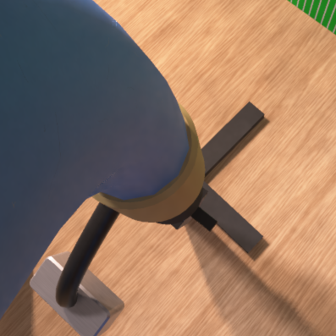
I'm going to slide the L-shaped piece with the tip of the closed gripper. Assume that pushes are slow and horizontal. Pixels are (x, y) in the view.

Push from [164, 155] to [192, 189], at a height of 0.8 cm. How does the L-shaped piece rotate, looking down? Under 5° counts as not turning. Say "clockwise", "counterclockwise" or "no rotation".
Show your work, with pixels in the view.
In the view, it goes mostly down.
The center of mass is at [221, 175].
The push's line passes left of the center of mass.
Pushing down, left of the center of mass, turns it counterclockwise.
Answer: counterclockwise
